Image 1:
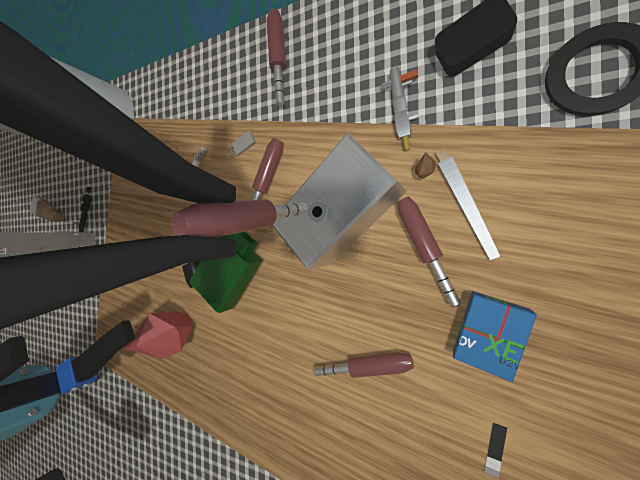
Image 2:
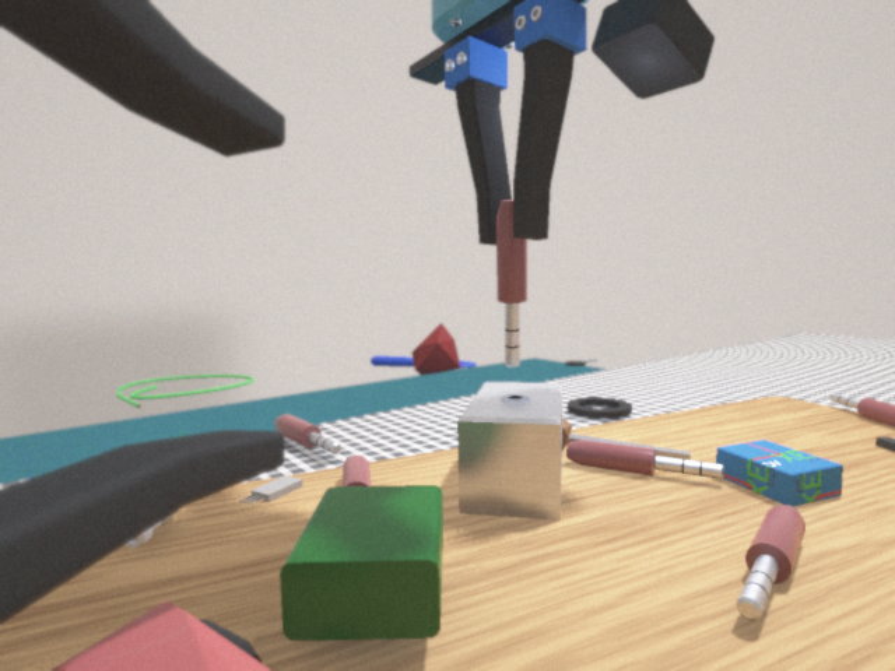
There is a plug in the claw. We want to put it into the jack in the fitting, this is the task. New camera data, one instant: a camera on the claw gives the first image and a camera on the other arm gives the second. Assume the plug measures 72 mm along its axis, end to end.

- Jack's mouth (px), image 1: [317, 211]
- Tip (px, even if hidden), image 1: [303, 208]
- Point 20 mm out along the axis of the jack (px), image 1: [300, 208]
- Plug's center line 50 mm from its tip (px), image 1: [230, 217]
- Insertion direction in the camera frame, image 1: [0.42, -0.01, 0.91]
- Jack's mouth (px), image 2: [515, 397]
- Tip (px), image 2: [512, 365]
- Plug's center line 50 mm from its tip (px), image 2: [511, 253]
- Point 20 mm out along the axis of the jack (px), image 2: [515, 353]
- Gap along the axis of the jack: 15 mm
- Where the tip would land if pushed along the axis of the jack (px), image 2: [512, 397]
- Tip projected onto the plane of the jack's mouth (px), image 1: [315, 210]
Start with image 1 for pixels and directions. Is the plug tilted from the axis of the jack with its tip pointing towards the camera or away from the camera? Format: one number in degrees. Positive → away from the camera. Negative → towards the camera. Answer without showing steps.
-6
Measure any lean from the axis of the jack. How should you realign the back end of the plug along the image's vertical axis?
Tilt it up
